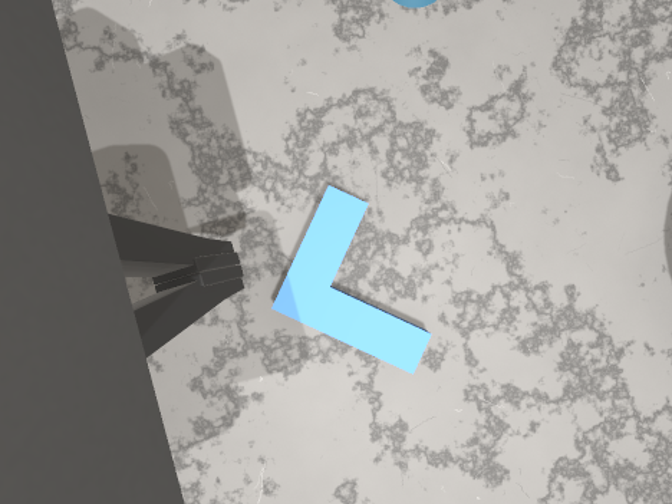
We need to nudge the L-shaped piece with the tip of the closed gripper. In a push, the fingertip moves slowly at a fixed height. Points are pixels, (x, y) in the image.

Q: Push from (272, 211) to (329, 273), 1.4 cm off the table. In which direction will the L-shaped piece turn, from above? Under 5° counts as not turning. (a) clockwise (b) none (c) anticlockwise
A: b
